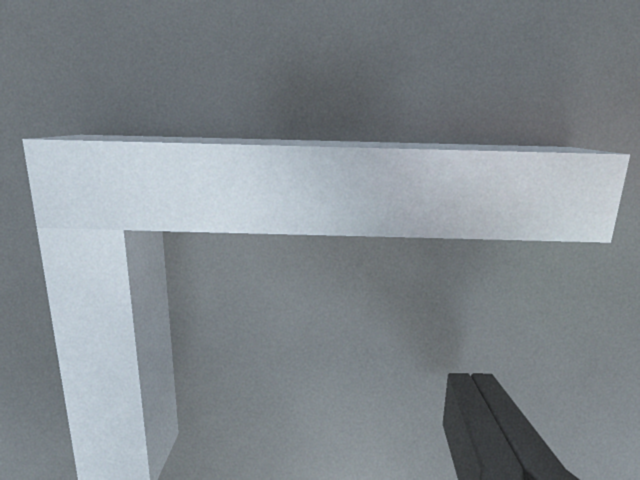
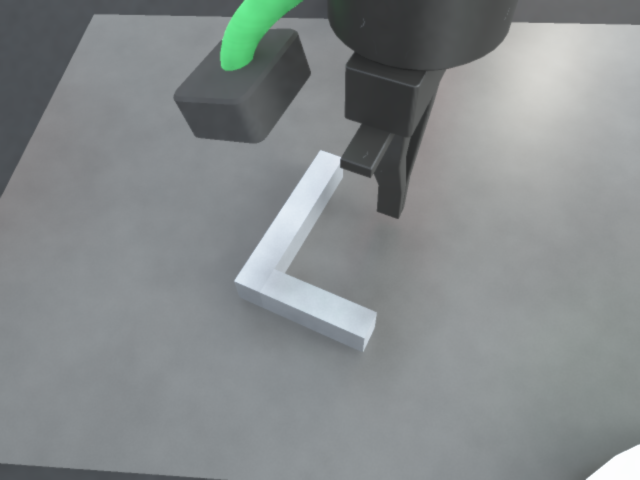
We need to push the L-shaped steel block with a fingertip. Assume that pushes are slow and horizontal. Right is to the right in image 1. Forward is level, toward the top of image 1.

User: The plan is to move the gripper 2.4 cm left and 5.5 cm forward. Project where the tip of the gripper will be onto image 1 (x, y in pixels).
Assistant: (366, 150)

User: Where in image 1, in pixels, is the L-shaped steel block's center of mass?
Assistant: (244, 249)

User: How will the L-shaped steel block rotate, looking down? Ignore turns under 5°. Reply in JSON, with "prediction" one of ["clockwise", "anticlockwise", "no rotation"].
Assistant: {"prediction": "anticlockwise"}
